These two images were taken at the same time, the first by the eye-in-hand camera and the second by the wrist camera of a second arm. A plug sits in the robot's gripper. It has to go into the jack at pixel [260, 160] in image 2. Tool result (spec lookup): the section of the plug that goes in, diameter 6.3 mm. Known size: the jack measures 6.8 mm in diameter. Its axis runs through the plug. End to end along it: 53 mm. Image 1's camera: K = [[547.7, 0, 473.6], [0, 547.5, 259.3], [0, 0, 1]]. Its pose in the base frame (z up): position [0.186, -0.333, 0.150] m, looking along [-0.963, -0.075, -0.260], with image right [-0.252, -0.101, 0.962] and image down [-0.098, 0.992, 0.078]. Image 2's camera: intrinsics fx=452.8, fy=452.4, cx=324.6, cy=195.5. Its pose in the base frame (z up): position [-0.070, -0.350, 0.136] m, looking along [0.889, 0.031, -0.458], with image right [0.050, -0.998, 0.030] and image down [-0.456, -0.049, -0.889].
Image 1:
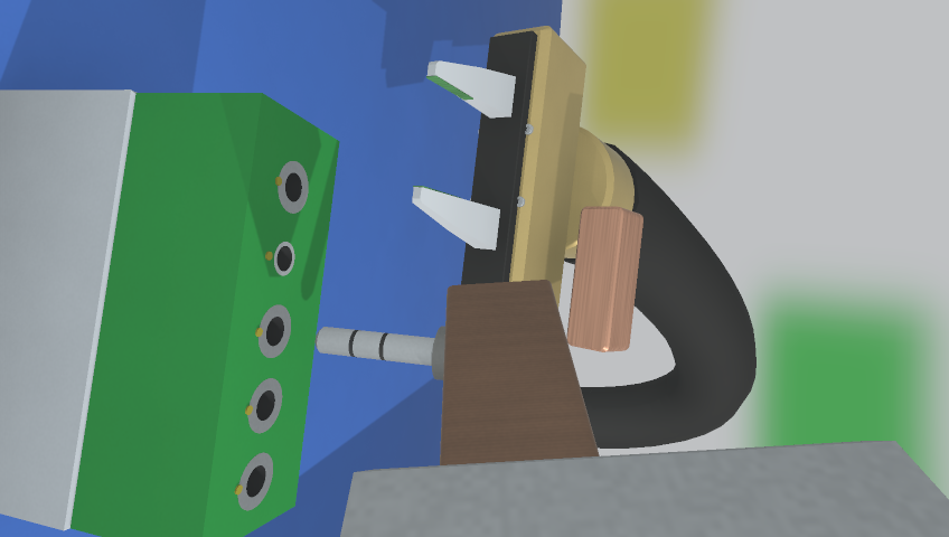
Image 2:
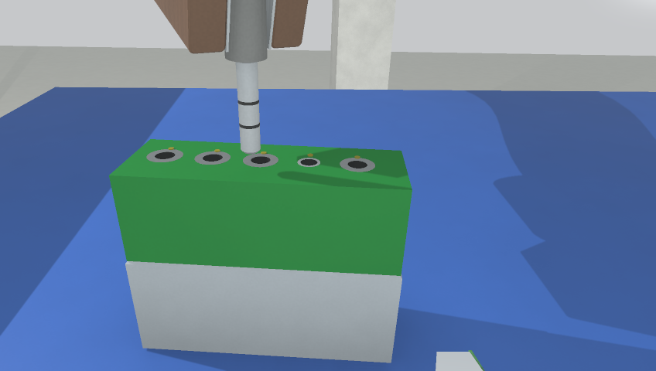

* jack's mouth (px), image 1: (275, 331)
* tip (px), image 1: (319, 339)
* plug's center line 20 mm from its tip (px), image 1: (398, 348)
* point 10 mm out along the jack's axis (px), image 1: (313, 336)
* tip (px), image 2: (250, 151)
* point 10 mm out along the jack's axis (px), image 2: (259, 132)
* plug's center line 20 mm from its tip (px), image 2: (247, 90)
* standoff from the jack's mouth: 0.66 cm
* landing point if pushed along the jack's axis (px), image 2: (251, 169)
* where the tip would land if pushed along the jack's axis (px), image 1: (295, 336)
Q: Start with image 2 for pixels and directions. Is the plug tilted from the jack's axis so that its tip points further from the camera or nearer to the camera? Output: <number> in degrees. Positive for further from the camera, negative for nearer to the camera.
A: 3
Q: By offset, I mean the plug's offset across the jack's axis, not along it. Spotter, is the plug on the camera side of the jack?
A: Yes
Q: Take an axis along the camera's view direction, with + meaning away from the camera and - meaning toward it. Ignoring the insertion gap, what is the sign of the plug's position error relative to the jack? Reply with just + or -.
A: -
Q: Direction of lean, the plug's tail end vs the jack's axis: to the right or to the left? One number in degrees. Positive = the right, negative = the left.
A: 0
